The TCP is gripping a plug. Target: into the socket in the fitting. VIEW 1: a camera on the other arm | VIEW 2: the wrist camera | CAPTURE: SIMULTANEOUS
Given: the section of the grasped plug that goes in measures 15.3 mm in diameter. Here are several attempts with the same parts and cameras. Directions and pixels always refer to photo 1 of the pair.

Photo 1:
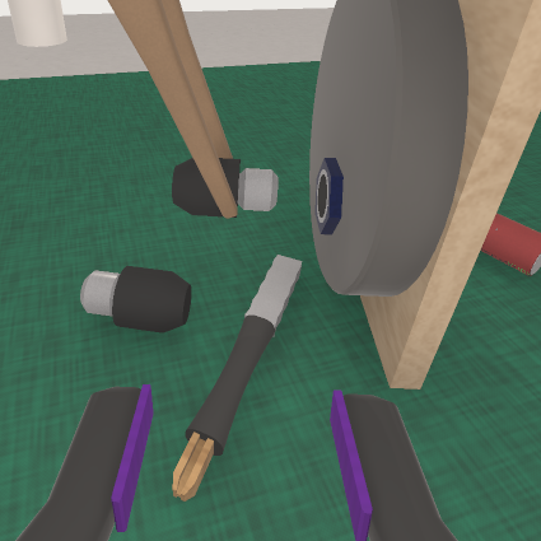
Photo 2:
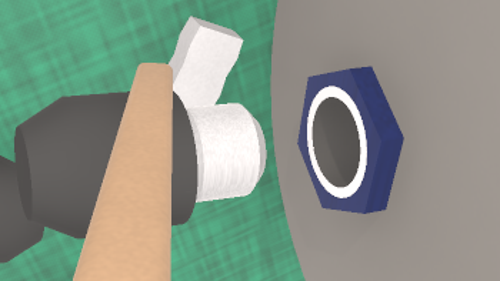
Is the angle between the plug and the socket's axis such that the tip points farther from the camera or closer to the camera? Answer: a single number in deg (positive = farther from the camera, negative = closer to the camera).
-2
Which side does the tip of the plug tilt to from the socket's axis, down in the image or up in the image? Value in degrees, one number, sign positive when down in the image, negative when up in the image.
1
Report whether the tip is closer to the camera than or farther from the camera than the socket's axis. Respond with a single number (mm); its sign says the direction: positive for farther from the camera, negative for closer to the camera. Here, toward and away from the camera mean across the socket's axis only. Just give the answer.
1.2
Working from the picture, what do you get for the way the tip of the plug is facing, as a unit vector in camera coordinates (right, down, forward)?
[1.00, 0.06, -0.05]

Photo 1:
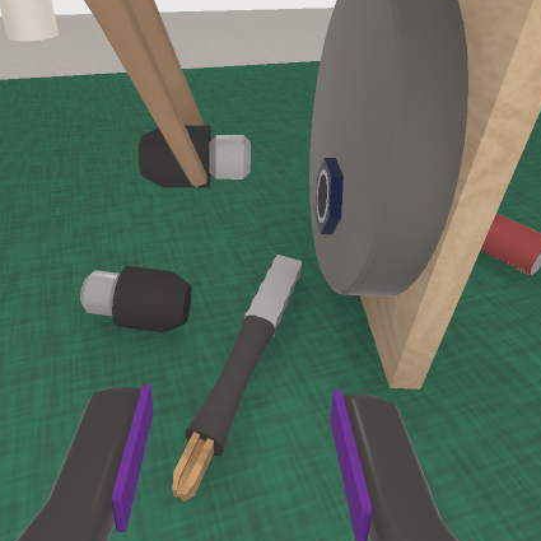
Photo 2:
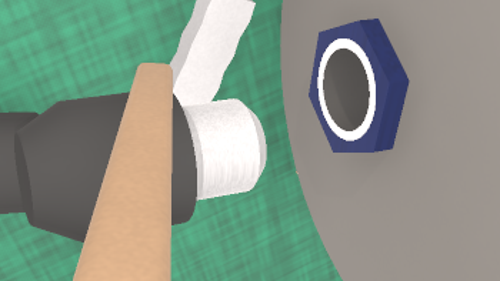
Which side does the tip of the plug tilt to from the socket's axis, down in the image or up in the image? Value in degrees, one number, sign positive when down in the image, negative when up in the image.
-2
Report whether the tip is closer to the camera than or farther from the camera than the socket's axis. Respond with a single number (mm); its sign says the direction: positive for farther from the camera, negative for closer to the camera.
-6.3
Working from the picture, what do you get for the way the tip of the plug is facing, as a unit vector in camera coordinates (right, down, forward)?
[1.00, 0.01, -0.02]

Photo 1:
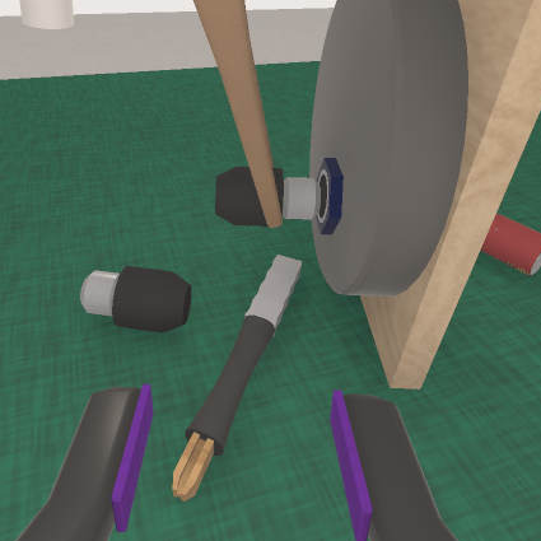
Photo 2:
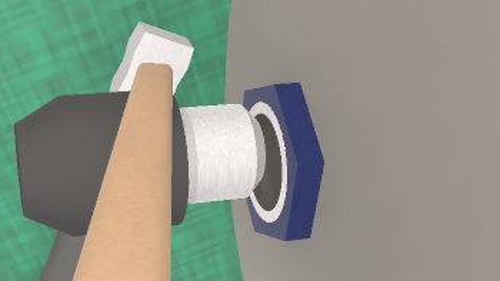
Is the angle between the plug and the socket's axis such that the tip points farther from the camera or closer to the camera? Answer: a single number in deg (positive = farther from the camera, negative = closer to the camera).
0
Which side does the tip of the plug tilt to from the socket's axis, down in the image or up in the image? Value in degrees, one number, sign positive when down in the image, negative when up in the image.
0
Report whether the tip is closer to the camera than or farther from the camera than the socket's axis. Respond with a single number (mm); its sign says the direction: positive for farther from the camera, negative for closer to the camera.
2.2
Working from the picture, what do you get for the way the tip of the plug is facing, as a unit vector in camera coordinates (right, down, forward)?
[1.00, 0.04, -0.02]
